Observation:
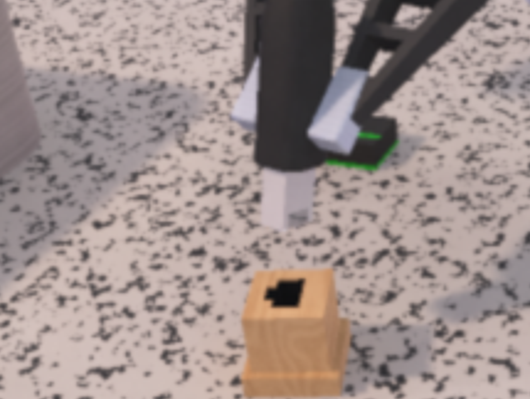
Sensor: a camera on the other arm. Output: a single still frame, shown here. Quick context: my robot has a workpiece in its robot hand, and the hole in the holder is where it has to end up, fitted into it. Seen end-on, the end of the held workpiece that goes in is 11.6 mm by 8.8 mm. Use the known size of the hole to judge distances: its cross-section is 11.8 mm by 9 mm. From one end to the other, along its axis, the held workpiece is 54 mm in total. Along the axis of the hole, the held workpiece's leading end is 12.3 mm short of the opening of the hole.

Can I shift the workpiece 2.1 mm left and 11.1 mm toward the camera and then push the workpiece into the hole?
No. Tilt the workpiece's rear end 11 degrees left and 12 degrees toward the camera, pivoting on its lower end. Twist it 29 degrees counterclockwise, as seen from its rear end. Then make that move, and push it straight in.
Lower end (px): (286, 223)
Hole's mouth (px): (288, 293)
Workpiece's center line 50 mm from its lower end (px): (299, 13)
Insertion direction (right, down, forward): [0.09, 0.84, 0.54]
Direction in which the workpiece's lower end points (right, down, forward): [-0.08, 0.94, 0.33]
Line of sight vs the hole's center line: 56 degrees
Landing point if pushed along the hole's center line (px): (293, 266)
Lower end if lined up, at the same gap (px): (281, 249)
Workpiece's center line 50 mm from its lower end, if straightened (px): (257, 27)
